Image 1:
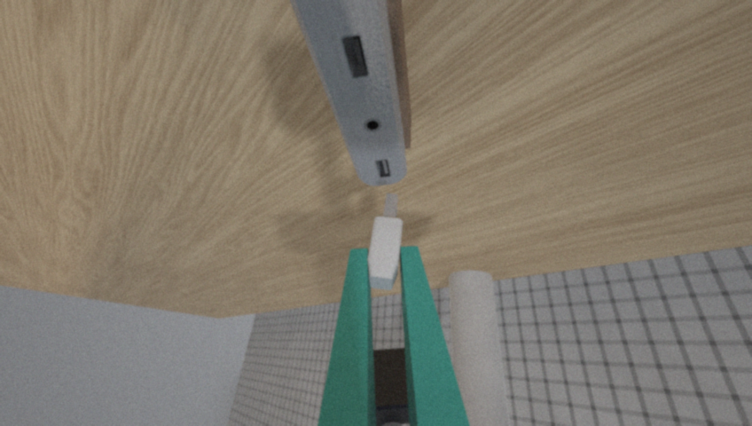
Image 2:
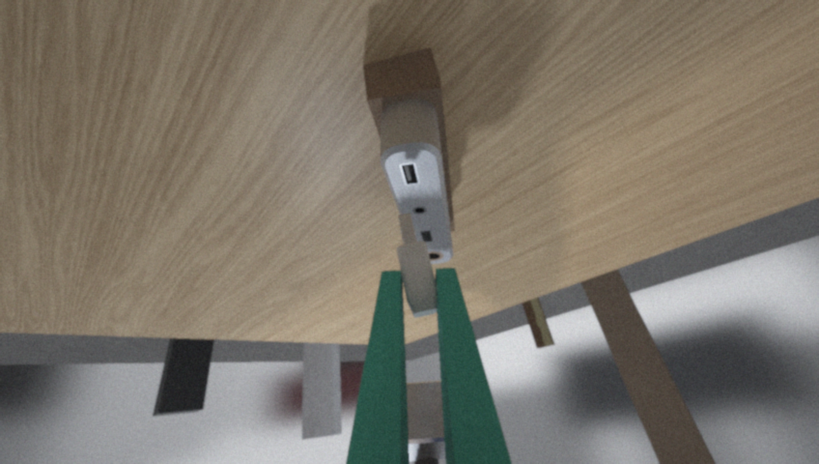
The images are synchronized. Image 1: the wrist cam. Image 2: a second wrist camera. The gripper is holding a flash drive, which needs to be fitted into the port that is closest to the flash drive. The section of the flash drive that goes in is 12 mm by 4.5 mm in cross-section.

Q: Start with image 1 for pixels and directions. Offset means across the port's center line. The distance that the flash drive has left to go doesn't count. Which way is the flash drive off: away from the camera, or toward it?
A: toward
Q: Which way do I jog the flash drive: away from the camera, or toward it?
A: away
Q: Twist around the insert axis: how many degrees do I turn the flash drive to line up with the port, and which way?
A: 7°, counterclockwise
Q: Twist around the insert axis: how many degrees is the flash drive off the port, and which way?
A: 7°, clockwise
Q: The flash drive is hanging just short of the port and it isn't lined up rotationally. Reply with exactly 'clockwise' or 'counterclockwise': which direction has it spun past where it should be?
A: clockwise
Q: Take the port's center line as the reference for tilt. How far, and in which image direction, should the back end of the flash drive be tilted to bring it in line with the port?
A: 9° to the right
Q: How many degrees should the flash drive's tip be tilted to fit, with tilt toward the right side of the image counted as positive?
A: -9°
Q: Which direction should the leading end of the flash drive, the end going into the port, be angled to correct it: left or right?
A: left
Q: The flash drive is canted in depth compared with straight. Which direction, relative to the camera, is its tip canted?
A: Away from the camera
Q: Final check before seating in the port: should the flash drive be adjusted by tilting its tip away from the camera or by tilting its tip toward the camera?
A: It should be adjusted by tilting its tip 6° toward the camera.
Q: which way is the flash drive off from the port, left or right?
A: right
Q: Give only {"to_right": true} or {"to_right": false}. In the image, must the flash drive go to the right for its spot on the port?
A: {"to_right": false}
